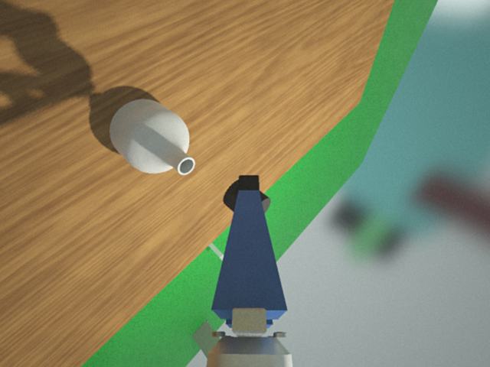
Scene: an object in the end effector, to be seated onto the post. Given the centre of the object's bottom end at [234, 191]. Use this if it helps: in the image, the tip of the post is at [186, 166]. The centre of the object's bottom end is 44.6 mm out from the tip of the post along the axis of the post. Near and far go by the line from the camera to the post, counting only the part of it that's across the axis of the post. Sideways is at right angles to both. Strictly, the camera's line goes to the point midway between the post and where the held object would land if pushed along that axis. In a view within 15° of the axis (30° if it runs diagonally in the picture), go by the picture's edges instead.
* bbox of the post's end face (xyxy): [177, 157, 195, 174]
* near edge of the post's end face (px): [180, 161]
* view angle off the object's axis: 63.1°
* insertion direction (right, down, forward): [-0.70, -0.51, 0.50]
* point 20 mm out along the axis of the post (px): [202, 179]
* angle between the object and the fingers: 45.9°
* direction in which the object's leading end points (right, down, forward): [-0.71, -0.55, 0.44]
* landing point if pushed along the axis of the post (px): [195, 161]
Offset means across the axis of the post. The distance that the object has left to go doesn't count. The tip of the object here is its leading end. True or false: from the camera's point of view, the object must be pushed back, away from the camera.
False
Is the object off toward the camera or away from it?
away
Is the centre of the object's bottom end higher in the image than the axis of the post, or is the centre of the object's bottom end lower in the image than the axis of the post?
higher
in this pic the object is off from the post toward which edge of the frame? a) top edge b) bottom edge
a
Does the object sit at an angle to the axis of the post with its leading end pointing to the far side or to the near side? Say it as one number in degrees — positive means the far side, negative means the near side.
-3.6
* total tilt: 3.7°
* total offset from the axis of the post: 8.4 mm
